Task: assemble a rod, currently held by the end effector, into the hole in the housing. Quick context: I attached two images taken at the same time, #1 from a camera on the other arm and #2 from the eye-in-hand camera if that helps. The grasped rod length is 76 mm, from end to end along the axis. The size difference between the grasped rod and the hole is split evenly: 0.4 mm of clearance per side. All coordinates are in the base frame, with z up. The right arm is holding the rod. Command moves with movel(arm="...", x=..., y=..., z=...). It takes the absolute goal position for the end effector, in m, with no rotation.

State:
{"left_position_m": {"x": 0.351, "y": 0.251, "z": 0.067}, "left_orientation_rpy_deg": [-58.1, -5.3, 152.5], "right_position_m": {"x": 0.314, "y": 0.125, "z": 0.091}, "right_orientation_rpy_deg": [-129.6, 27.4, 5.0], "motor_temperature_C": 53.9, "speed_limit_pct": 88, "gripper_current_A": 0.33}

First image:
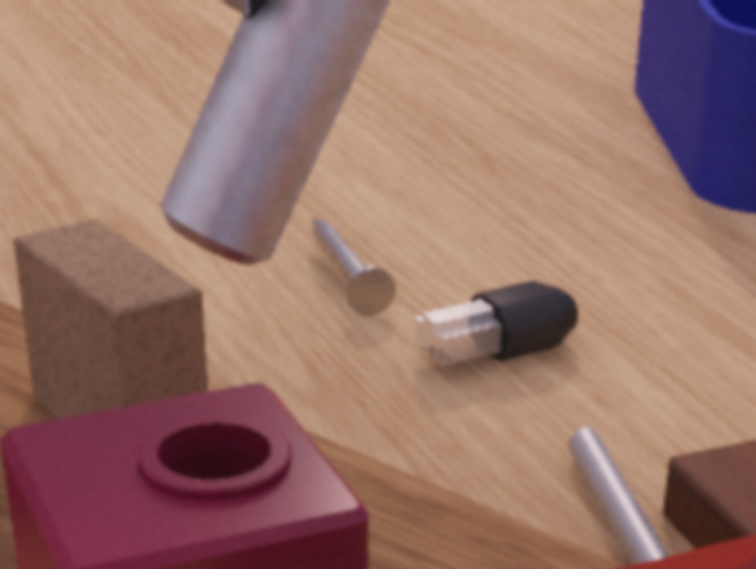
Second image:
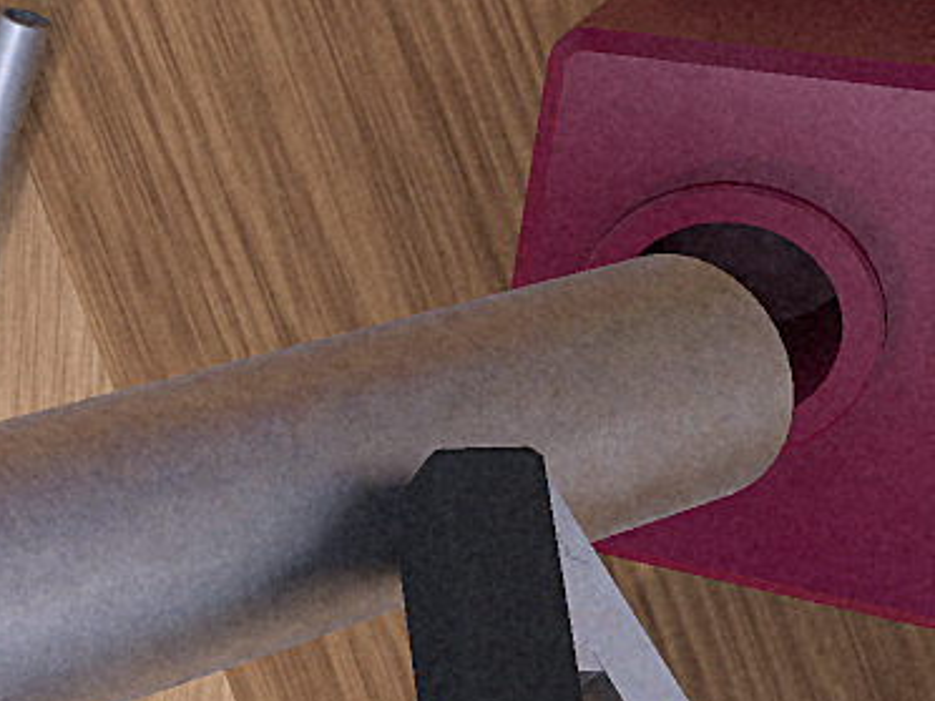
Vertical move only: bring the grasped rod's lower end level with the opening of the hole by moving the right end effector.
movel(arm="right", x=0.314, y=0.125, z=0.056)
